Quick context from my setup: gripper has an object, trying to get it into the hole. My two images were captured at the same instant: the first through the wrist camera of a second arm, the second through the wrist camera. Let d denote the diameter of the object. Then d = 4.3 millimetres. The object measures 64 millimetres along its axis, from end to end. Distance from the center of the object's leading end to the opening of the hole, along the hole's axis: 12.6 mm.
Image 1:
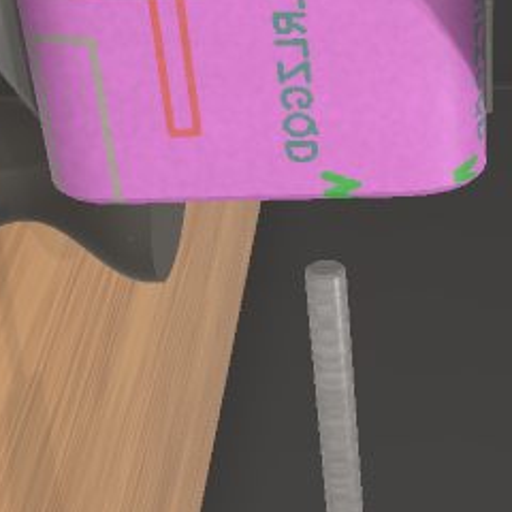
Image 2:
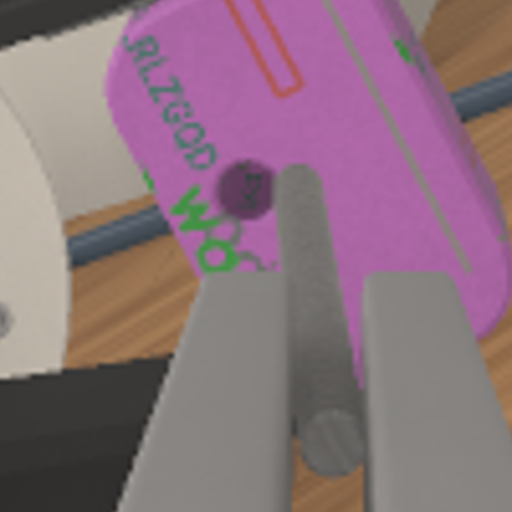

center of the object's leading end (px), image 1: (324, 267)
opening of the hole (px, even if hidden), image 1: (294, 174)
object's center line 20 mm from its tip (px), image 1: (337, 422)
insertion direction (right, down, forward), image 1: [-0.01, -0.90, -0.43]
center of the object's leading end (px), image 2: (297, 186)
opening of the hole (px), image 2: (247, 192)
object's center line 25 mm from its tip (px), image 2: (309, 267)
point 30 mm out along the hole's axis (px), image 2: (229, 292)
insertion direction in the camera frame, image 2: [0.02, -0.17, 0.99]
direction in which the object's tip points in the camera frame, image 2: [-0.05, -0.16, 0.99]
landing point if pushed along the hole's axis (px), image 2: (301, 150)
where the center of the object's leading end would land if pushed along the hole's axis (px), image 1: (314, 153)

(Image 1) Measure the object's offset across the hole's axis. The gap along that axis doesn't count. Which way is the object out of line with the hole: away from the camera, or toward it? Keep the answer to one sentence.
It is out of line away from the camera.

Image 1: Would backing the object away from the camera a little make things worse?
Yes

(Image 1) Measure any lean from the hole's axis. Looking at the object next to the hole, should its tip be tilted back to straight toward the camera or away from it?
Its tip should be tilted back away from the camera.
